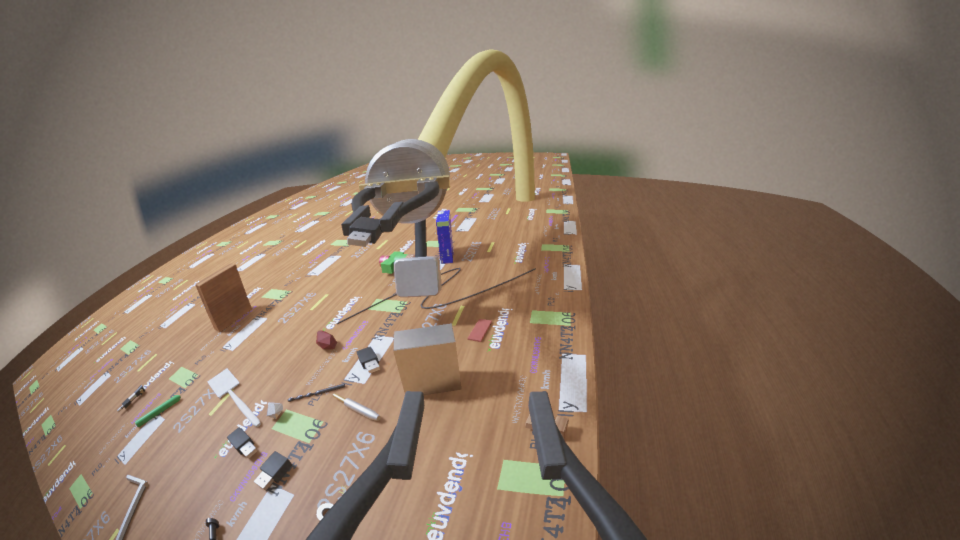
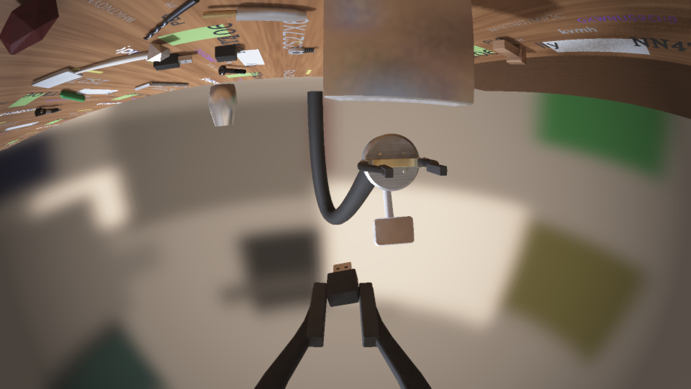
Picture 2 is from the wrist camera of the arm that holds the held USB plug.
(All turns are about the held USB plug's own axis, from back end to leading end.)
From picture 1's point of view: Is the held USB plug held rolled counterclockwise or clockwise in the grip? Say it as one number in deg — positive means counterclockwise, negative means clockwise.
-13

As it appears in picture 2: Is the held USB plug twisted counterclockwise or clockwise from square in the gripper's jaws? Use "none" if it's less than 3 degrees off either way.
Counterclockwise
